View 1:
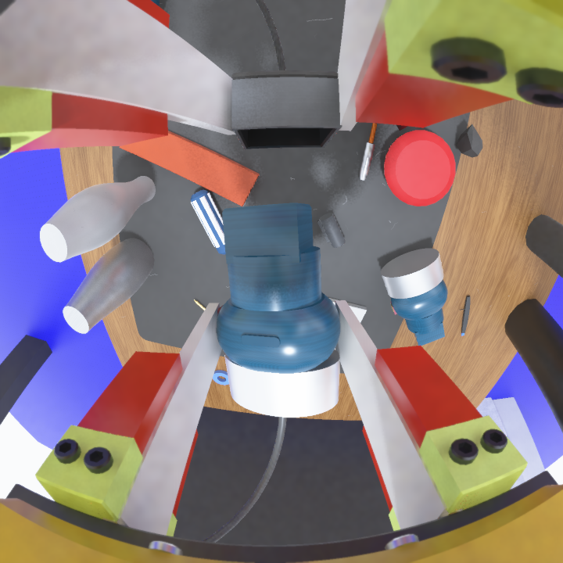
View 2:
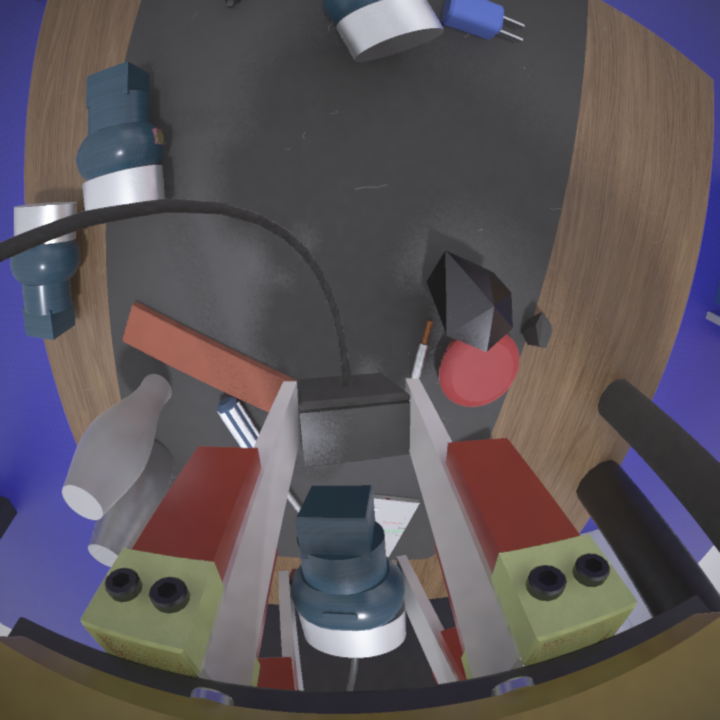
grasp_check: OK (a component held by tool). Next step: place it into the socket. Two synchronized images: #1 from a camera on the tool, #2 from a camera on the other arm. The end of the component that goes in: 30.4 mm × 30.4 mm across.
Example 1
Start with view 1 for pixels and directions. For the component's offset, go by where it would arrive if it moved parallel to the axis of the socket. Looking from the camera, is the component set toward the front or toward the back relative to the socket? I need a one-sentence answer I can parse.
It is set toward the back.

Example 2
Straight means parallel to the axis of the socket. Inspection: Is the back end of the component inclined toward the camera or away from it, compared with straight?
The back end is inclined 2° toward the camera.

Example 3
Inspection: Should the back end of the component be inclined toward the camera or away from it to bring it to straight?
The back end should be inclined 2° away from the camera.

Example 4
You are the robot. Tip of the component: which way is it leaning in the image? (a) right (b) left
b

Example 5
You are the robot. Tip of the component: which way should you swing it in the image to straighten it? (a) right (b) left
a

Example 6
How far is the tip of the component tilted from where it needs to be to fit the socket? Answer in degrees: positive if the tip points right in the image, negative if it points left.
-2°

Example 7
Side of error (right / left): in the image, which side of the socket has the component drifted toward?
Left

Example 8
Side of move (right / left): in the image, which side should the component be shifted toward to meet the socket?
Right
